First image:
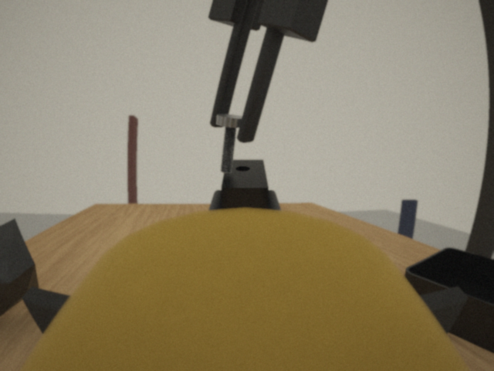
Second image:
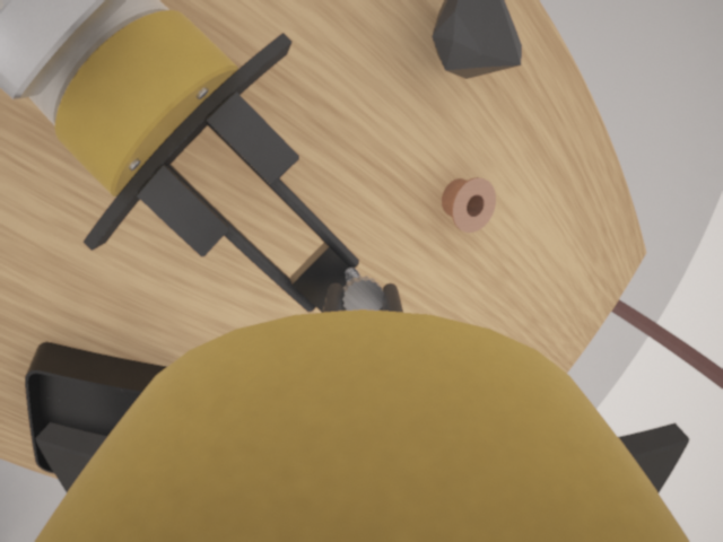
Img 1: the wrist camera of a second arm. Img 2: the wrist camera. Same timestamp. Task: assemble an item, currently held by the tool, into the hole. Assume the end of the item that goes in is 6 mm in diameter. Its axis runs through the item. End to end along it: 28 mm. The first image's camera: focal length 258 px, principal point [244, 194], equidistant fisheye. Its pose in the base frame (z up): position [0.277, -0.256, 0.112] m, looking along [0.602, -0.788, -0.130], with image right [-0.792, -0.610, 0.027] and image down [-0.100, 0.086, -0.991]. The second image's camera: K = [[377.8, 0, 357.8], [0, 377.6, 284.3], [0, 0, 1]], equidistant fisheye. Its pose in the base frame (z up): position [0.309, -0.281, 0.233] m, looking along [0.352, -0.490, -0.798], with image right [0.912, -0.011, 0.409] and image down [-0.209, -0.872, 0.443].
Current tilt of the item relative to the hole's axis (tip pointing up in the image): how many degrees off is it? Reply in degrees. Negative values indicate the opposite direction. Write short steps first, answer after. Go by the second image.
Tip at [351, 274]
20 mm back along its center line: [360, 291]
If it were straight, that would be at [362, 284]
The difference has a component of 7.3 px down in the image
At about 2.74 px/mm, that's 7.3 / 2.74 = 2.7 mm
Its rear end leans asin(2.7 / 20) = 8° that way, so its tip points up in the image
Final answer: +8

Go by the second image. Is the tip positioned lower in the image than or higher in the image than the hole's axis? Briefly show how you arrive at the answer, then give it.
Tip at [351, 274], hole at [350, 301]
Gap along the axis ≈ 1.9 mm
Pushed straight in, it lands at [350, 273]
Its miss has a component of 27.7 px up in the image
Scale that way ≈ 2.36 px/mm
Offset = 27.7 / 2.36 = 11.7 mm
Final answer: Higher

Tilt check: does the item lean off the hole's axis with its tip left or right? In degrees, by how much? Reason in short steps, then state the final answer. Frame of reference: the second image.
Tip at [351, 274]
20 mm back along its center line: [360, 291]
If it were straight, that would be at [362, 284]
The difference has a component of 2.2 px left
At about 2.74 px/mm, that's 2.2 / 2.74 = 0.8 mm
Its rear end leans asin(0.8 / 20) = 2° that way, so its tip points right
Final answer: 2 degrees right

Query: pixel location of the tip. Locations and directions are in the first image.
[226, 171]

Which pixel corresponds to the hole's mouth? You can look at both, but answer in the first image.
[242, 168]

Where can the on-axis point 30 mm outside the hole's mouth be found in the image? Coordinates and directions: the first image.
[242, 112]

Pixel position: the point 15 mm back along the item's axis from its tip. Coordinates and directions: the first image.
[229, 142]

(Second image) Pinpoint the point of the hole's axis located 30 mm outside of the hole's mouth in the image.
[367, 322]

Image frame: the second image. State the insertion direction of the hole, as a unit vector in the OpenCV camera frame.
[-0.21, -0.20, 0.96]

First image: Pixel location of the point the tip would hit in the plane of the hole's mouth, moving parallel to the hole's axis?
[226, 174]
